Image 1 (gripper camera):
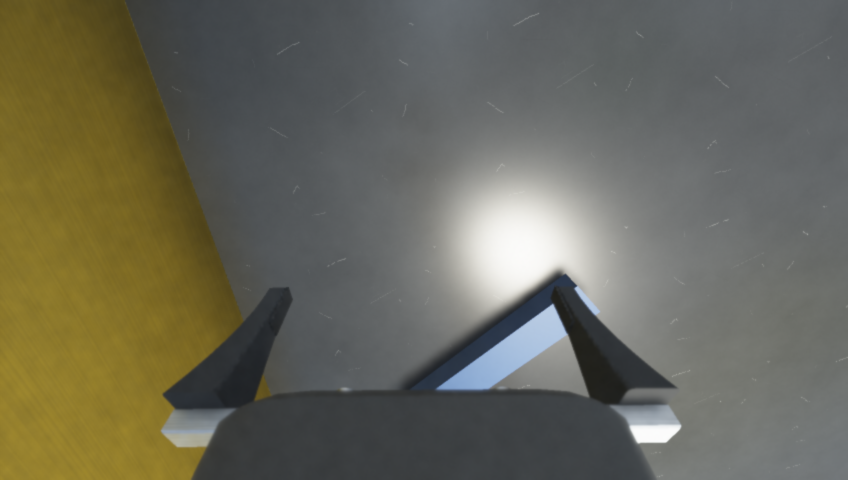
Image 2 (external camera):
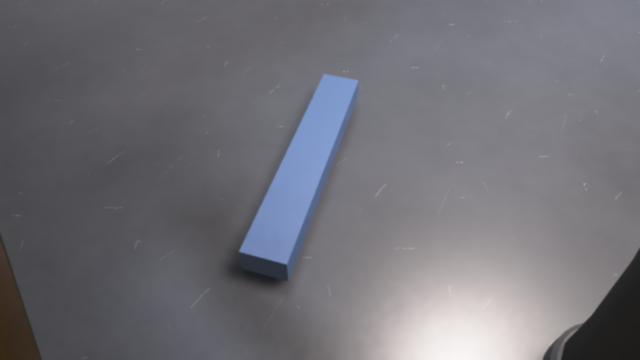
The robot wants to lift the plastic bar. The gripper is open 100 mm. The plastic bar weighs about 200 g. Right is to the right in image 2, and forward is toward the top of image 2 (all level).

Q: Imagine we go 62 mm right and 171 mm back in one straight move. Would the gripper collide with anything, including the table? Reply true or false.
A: false
